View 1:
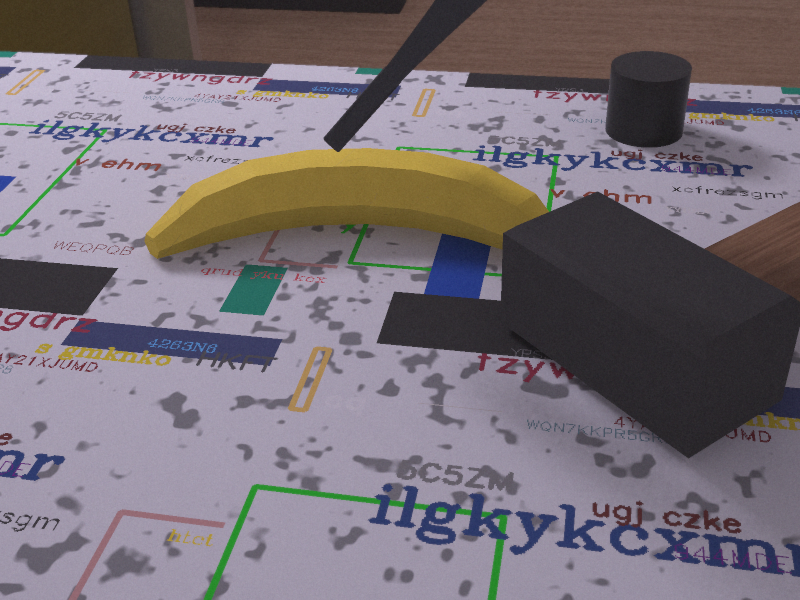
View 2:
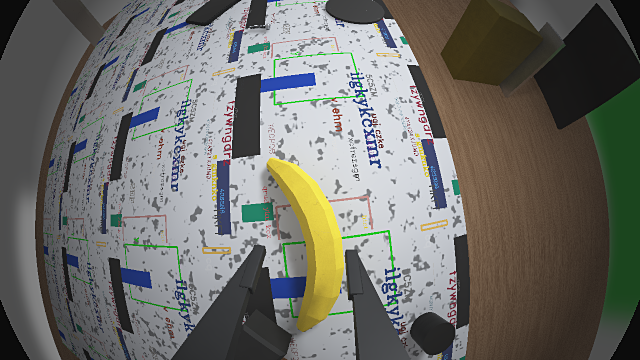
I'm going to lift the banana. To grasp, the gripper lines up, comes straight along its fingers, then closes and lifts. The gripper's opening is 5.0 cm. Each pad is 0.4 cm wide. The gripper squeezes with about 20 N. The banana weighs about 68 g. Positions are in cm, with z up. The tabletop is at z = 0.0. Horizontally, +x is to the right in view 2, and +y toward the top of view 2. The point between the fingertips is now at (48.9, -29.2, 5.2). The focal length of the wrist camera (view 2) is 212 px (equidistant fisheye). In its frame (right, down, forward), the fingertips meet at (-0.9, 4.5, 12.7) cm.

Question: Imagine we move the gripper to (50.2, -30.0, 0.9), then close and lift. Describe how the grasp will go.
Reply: It's held firmly, and lifts cleanly.

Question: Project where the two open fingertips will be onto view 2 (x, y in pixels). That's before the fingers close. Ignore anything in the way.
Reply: (295, 254) and (355, 256)

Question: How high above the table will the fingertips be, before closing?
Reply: 0.9 cm

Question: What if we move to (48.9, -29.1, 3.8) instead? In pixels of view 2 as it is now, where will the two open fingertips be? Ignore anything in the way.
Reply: (271, 245) and (342, 248)
